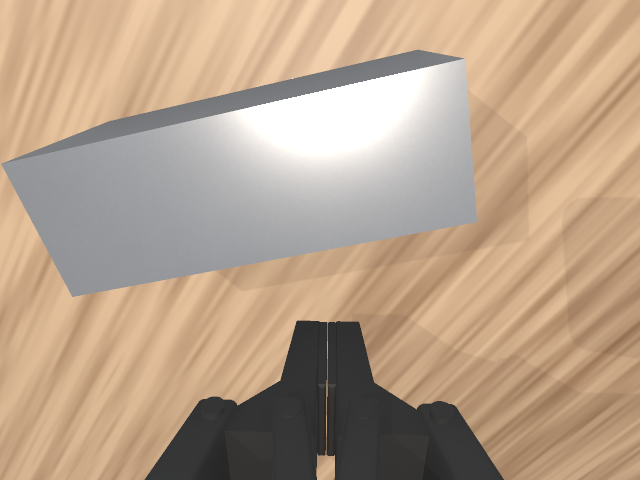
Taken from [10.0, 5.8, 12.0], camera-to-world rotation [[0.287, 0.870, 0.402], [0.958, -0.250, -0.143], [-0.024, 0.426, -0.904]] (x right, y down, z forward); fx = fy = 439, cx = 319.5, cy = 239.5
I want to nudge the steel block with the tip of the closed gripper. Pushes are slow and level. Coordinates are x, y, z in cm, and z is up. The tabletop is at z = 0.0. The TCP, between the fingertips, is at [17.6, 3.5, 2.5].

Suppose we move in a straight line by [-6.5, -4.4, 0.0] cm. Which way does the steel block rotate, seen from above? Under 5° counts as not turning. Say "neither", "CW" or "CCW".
CW

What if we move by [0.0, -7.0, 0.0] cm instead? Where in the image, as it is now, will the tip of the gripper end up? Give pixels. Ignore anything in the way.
[102, 404]

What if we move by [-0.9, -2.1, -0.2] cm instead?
[243, 340]
